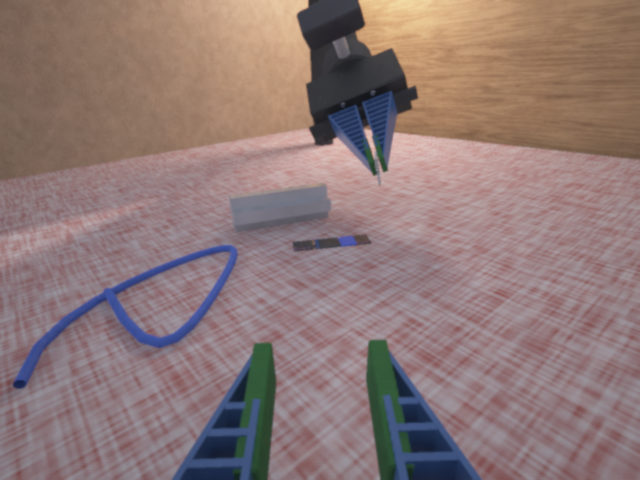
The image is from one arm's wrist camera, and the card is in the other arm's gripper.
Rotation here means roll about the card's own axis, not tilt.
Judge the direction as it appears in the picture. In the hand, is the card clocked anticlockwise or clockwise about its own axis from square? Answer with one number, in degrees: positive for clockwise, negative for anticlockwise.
+9
